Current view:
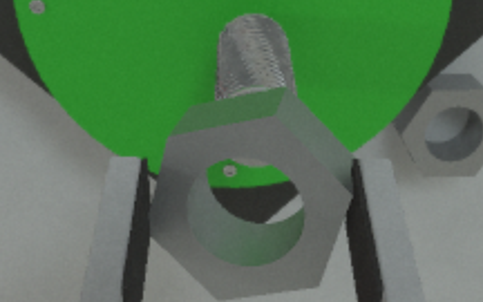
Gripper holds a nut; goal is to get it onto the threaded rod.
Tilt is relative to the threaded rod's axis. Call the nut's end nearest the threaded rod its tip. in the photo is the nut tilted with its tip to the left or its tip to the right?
right
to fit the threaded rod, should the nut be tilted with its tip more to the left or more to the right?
left
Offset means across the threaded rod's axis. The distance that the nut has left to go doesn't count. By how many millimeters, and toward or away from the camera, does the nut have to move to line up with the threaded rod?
2.1 mm away from the camera.
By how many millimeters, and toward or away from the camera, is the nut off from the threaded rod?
2.1 mm toward the camera.
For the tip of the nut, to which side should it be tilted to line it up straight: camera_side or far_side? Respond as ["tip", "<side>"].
["tip", "camera_side"]
